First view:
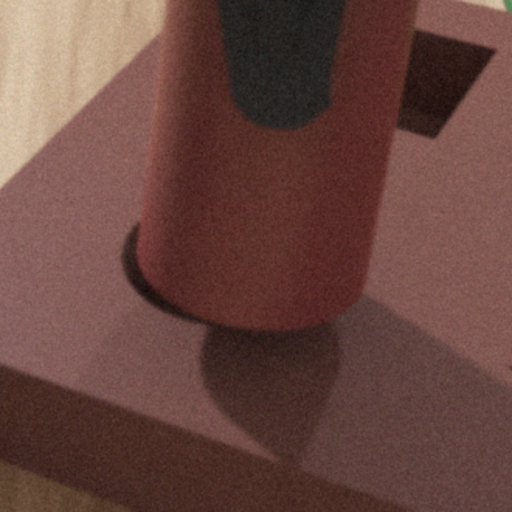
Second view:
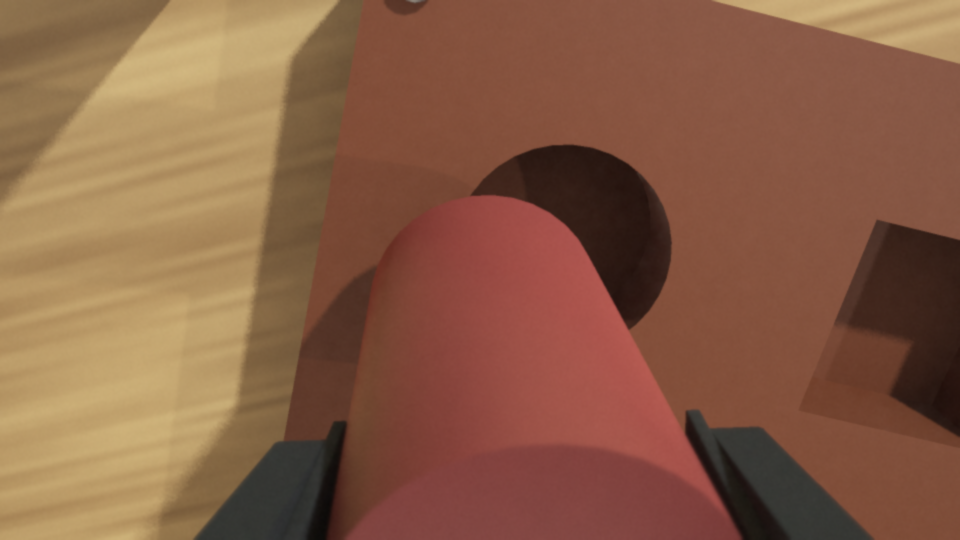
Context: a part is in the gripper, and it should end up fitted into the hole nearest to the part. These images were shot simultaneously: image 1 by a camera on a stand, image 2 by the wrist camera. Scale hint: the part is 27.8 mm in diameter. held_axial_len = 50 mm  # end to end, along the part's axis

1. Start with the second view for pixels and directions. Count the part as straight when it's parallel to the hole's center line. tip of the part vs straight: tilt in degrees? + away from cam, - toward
-4.9°
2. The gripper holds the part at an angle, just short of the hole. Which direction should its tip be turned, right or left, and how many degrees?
Right, 4.3 degrees
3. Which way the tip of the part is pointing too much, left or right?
It points too much to the left.
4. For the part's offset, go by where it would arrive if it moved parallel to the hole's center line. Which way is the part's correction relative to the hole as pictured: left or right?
Right
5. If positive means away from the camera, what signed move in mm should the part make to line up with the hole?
-3.2 mm
